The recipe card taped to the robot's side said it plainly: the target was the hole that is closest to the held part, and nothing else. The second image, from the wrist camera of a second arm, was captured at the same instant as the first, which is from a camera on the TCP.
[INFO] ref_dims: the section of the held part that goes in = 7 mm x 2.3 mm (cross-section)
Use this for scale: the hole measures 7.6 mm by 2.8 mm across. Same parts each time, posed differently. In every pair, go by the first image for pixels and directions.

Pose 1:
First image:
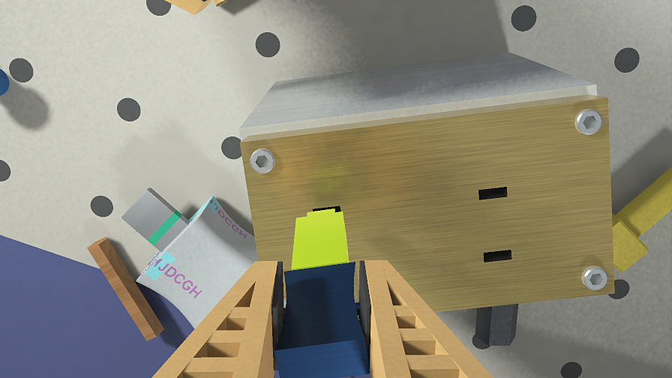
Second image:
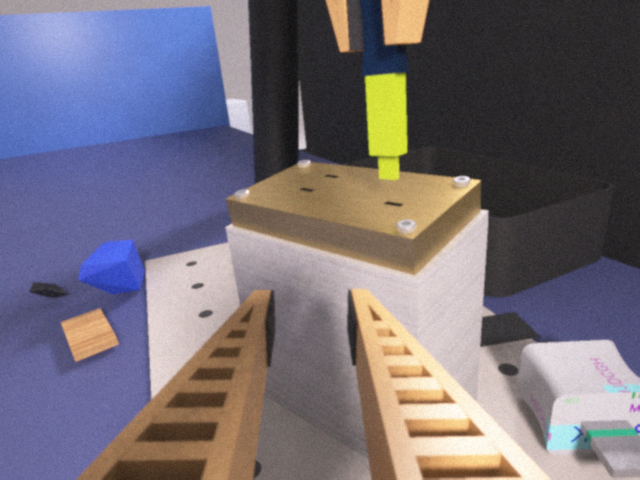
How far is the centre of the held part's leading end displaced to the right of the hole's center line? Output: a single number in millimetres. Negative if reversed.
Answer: -0.9

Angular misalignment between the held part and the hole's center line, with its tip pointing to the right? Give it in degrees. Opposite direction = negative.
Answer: -3

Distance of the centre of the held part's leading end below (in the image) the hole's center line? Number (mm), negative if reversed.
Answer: -2.3

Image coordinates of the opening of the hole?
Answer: (326, 212)

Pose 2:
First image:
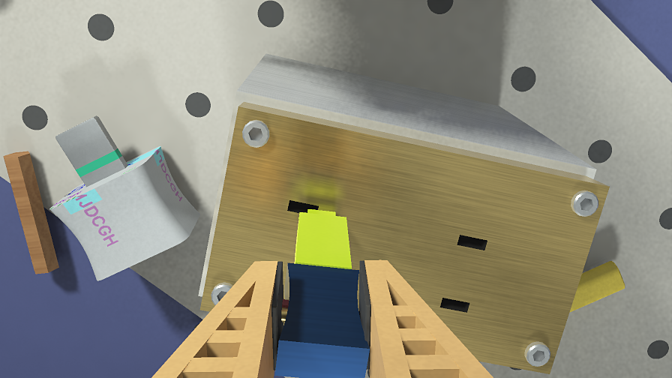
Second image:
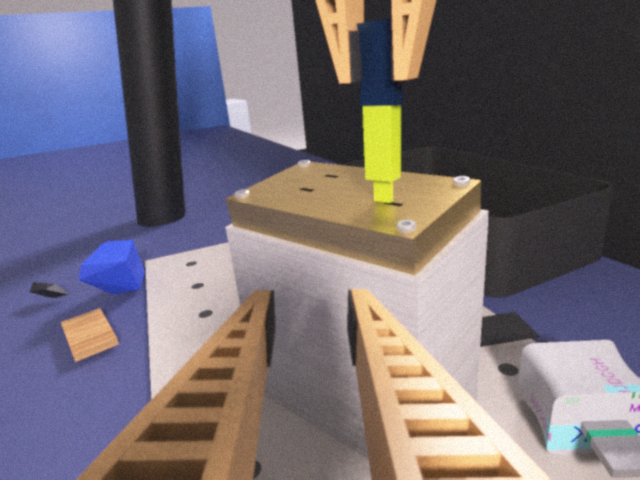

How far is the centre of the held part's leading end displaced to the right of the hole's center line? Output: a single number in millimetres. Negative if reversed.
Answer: 4.5

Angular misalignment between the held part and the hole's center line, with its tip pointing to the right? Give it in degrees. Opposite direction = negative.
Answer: 1

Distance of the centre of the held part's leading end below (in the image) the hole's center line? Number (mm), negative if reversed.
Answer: 1.6

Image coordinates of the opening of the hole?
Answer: (303, 208)

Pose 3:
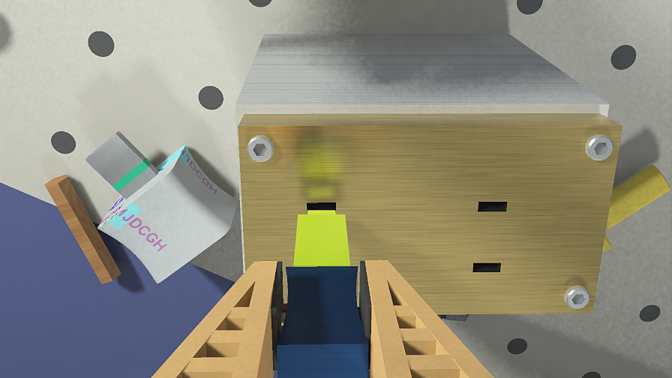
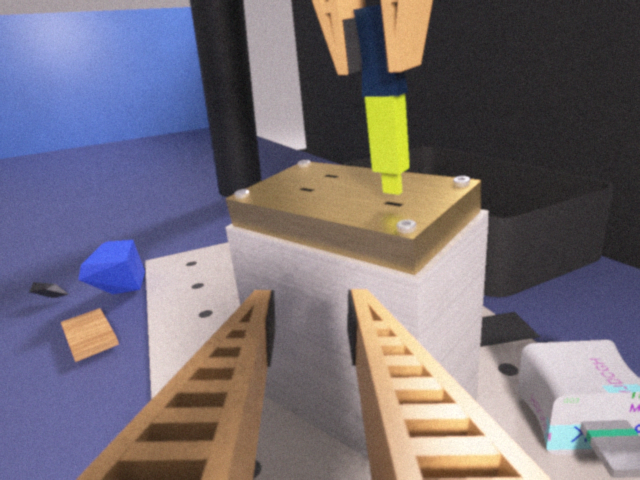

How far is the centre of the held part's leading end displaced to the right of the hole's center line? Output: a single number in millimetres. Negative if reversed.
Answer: 0.0

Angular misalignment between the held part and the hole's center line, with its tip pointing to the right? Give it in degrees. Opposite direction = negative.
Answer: 0

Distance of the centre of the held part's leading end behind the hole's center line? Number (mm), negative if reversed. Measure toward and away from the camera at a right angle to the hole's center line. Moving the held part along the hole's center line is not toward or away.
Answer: 0.0

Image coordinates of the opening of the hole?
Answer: (321, 207)
